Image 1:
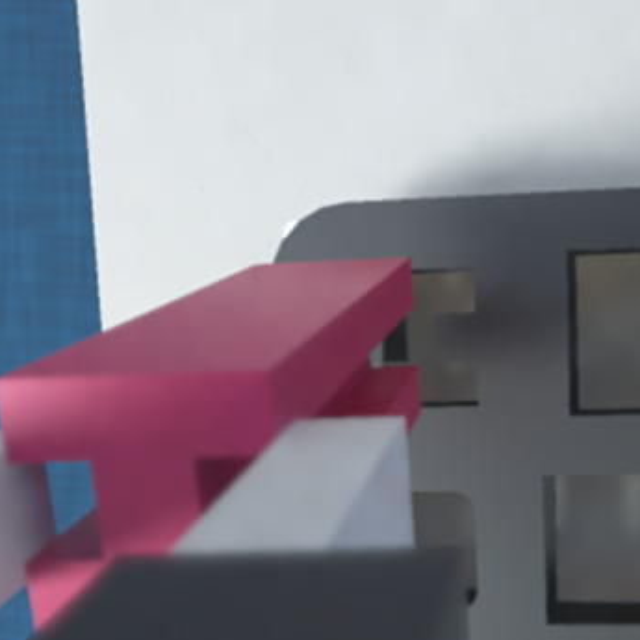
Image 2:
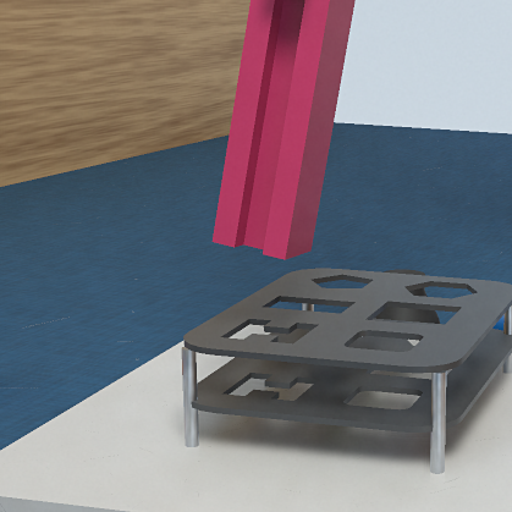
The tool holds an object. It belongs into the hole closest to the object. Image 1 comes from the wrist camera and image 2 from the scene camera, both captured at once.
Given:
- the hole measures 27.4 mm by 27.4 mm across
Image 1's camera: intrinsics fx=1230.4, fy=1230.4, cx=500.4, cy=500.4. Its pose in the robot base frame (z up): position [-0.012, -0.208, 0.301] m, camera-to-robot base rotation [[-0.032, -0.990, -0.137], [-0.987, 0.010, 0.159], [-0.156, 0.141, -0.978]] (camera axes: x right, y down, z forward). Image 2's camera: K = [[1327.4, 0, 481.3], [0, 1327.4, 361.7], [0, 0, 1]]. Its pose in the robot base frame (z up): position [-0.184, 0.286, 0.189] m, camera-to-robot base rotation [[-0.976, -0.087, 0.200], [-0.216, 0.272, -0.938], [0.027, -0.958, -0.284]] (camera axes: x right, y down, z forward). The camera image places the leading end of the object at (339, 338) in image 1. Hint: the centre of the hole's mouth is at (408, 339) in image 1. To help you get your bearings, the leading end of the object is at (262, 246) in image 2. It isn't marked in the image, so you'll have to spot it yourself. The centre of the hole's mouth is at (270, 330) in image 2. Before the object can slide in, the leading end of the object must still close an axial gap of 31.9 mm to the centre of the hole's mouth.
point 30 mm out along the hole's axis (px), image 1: (368, 341)
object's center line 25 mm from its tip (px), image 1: (308, 366)
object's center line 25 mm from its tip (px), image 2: (274, 176)
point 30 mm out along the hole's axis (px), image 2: (269, 249)
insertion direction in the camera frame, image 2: [-0.03, 0.96, 0.28]
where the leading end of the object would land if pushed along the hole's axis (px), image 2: (264, 333)
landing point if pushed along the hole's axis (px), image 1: (384, 337)
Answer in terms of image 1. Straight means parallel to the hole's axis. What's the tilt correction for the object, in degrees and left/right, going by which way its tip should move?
5° right
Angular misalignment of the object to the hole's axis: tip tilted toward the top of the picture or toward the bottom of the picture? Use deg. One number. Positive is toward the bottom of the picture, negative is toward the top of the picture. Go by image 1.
-9
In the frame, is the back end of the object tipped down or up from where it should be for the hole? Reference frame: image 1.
down
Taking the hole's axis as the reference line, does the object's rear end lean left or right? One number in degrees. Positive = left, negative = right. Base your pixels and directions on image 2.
-10
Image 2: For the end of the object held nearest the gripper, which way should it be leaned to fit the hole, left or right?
left
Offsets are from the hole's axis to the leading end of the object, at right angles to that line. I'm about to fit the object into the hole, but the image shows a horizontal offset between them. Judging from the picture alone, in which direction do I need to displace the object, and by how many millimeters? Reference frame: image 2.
Right, 2.3 mm.
